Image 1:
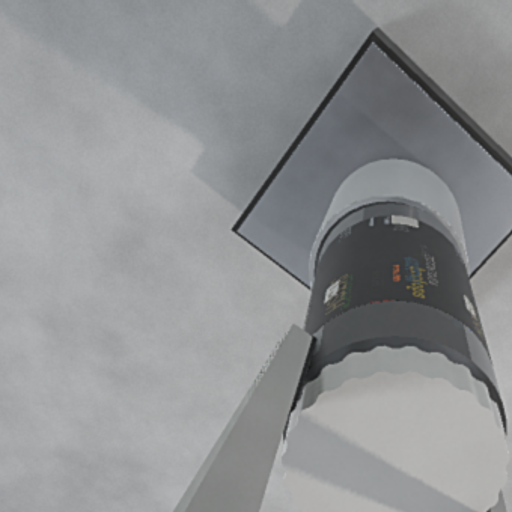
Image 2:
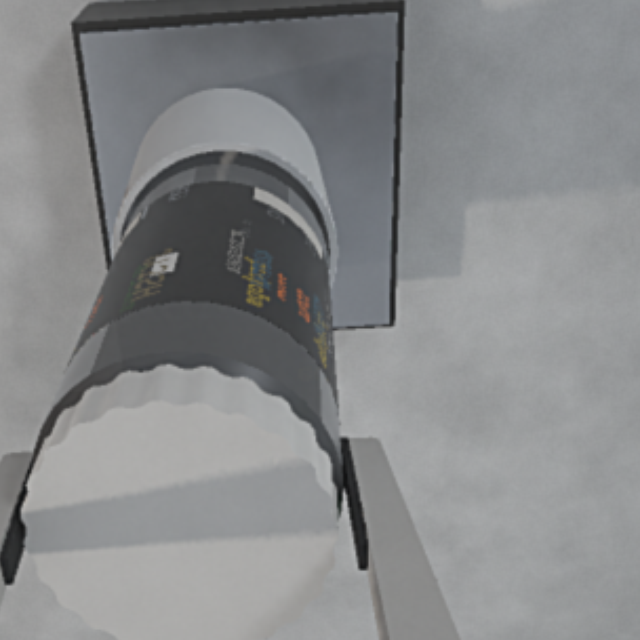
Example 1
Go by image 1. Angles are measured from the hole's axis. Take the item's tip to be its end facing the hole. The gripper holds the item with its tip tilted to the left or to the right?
The tip is tilted to the left.
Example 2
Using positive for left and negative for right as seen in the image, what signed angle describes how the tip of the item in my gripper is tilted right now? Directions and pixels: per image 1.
2.8°
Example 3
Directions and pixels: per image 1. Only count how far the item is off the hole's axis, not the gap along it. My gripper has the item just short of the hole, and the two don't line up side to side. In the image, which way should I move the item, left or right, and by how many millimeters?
Left, 0.9 mm
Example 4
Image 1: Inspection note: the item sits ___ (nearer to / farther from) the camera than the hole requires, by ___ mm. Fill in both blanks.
Nearer to, 1.3 mm
